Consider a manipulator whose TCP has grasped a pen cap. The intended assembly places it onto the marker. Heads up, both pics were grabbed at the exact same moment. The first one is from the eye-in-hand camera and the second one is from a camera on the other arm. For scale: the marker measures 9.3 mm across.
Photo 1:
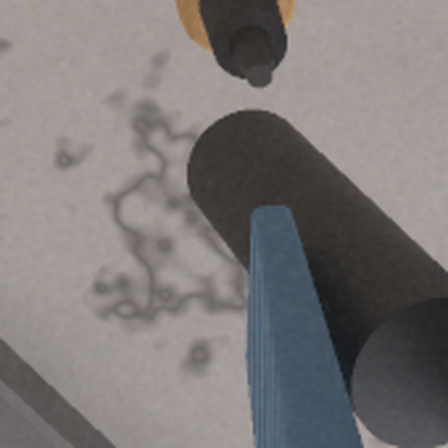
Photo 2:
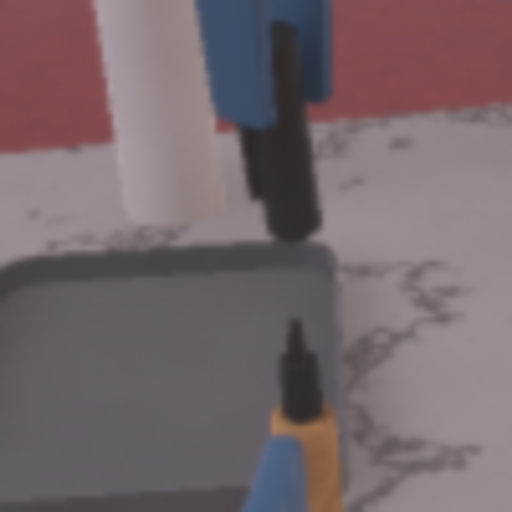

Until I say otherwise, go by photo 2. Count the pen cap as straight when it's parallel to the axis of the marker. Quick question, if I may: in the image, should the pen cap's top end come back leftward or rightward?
It should come back 3° rightward.
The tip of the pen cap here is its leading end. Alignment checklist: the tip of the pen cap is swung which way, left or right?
right
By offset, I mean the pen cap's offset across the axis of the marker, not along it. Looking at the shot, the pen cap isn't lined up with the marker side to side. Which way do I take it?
Left
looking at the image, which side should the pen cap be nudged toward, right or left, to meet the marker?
left
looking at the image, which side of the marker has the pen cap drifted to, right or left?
right
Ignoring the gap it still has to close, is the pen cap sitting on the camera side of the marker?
No
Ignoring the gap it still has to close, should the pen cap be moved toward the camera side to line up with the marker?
Yes
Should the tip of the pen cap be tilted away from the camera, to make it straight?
No
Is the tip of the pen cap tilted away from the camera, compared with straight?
Yes
